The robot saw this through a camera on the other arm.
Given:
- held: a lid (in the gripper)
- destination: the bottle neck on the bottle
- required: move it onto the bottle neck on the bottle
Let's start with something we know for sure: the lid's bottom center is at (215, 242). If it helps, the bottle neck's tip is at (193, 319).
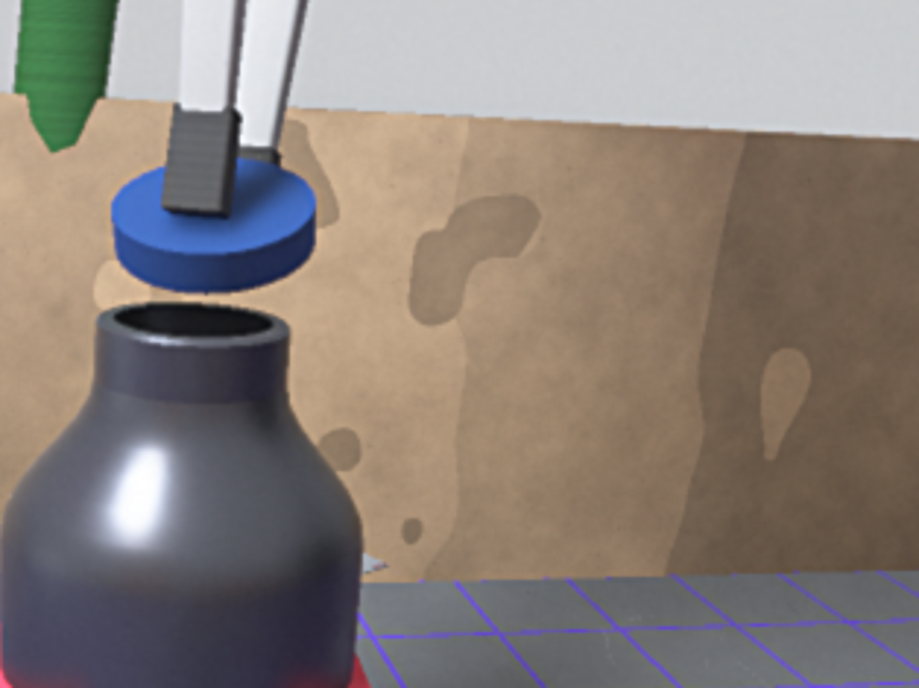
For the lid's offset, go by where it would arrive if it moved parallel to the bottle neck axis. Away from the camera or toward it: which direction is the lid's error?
Away from the camera.
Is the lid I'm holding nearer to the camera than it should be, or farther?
It's farther than it should be.
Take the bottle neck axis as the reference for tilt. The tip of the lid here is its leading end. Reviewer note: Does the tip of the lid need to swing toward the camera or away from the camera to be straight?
The tip needs to swing 21° toward the camera.
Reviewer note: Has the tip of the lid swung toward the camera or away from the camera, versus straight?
The tip has swung 21° away from the camera.
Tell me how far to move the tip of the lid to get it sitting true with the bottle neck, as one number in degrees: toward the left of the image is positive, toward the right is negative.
5°
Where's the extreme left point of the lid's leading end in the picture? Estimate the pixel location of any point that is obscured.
(115, 245)
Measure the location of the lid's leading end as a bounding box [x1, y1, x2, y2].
[115, 196, 315, 295]
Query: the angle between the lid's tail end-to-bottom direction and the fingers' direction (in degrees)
38°
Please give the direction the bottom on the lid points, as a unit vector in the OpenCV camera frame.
[0.03, 0.83, 0.56]
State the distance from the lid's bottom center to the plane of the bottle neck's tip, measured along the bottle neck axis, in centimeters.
1.67 cm
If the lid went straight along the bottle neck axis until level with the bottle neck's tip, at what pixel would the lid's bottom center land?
(212, 307)
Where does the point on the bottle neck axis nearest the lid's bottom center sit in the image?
(197, 252)
